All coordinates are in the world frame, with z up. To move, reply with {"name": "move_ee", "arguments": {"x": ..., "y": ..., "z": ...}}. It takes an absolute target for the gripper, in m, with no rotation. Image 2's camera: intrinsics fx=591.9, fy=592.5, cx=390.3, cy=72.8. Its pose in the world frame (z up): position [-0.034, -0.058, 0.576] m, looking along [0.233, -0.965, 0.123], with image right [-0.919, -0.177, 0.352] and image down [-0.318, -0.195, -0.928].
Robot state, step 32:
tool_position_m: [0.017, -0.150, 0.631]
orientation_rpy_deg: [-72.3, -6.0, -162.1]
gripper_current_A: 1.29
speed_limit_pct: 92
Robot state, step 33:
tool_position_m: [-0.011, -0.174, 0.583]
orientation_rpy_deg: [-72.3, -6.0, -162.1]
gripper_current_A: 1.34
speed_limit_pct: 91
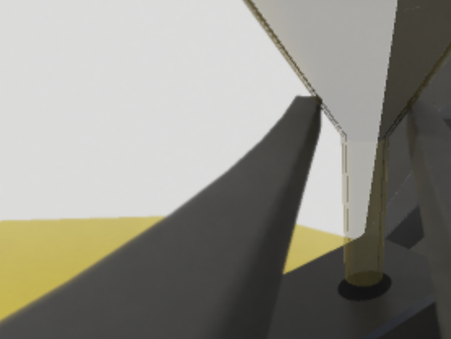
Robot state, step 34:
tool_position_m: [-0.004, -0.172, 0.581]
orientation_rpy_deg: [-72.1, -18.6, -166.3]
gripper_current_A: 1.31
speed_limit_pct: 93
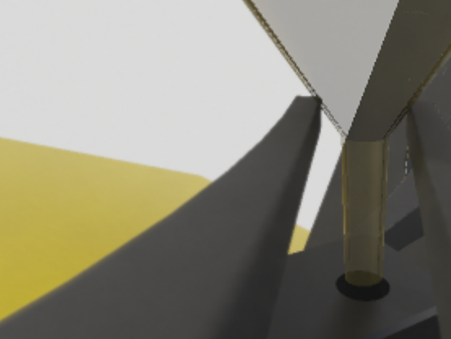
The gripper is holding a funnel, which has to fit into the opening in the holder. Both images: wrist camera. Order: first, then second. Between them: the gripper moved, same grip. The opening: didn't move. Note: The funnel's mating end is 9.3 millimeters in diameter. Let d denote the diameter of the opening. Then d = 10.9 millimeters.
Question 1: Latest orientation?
[-72.1, -18.6, -166.3]

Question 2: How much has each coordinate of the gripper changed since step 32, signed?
[-0.021, -0.022, -0.050]

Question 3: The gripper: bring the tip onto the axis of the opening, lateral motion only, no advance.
{"name": "move_ee", "arguments": {"x": -0.004, "y": -0.171, "z": 0.581}}
